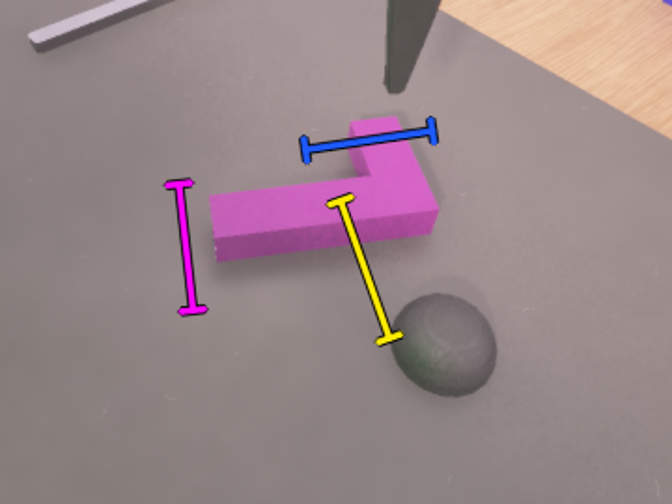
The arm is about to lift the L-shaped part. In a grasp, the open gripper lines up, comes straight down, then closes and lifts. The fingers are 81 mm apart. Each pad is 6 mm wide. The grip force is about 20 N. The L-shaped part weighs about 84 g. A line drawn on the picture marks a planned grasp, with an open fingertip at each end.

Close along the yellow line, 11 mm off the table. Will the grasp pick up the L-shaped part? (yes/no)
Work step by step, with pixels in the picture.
Open fingertips: [340, 200] and [389, 338]
Way in: a finger hits the L-shaped part at [336, 189].
Answer: no
